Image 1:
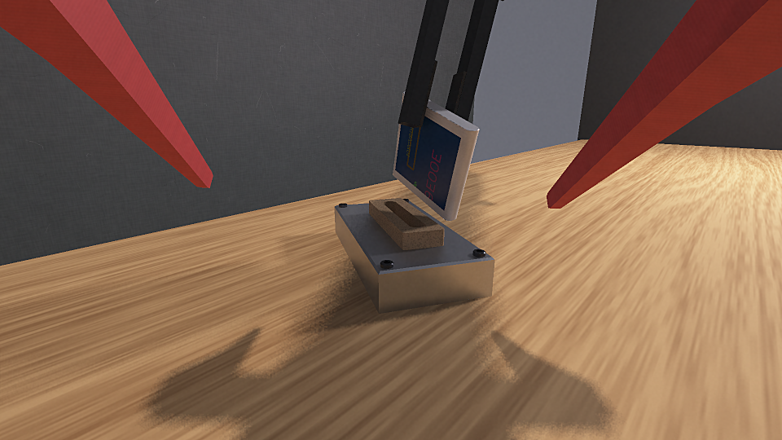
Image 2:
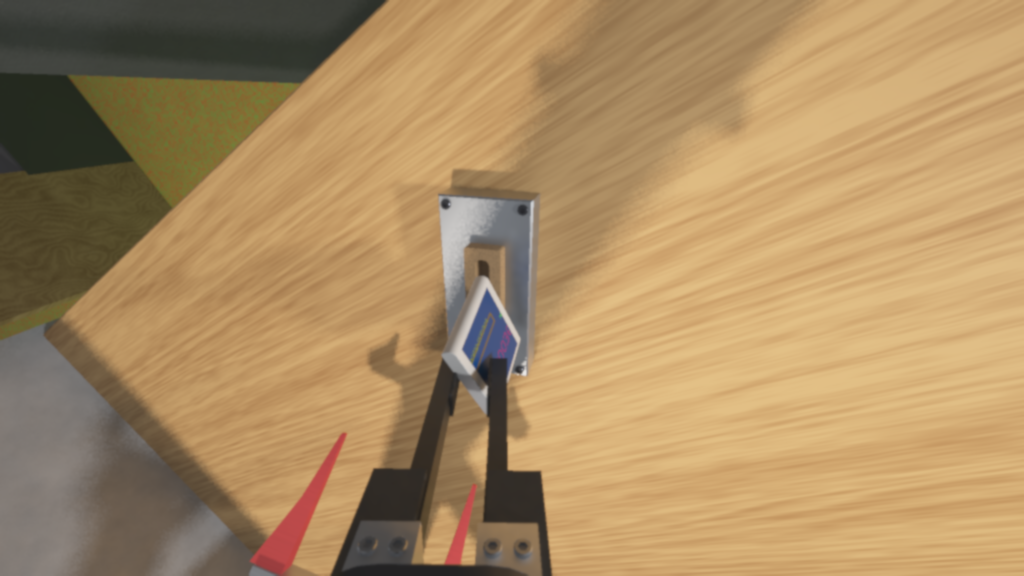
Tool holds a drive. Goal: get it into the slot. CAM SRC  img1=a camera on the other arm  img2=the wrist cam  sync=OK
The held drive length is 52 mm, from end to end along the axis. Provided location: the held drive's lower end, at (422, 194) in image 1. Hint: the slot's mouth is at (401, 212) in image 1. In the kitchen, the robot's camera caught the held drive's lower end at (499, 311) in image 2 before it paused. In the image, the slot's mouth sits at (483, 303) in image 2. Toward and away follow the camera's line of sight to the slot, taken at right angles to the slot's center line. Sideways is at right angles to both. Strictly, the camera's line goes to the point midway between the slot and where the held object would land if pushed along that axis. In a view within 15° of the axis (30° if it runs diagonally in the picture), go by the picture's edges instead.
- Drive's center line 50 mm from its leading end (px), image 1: (437, 113)
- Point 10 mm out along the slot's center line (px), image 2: (477, 310)
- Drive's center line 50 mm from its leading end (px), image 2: (473, 383)
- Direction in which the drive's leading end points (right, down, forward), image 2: [0.25, -0.70, 0.67]
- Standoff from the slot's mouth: 10 mm
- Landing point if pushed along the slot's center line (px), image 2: (503, 303)
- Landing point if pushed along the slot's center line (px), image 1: (421, 210)
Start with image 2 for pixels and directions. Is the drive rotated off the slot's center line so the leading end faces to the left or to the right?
Left
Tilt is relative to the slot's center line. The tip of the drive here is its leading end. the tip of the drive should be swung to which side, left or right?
right
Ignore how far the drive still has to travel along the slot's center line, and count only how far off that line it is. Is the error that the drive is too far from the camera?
No
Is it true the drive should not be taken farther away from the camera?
No
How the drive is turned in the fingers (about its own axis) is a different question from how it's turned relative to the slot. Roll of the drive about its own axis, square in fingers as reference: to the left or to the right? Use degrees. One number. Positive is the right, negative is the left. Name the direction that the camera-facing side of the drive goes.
-23
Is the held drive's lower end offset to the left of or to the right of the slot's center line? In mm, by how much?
Right, 11 mm
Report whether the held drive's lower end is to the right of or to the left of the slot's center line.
Right
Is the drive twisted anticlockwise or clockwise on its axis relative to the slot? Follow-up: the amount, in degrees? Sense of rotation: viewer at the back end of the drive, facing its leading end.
Anticlockwise, 17°
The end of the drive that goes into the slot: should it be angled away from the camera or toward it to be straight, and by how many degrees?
Away from the camera, 17°
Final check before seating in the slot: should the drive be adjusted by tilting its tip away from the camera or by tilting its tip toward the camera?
It should be adjusted by tilting its tip 17° away from the camera.
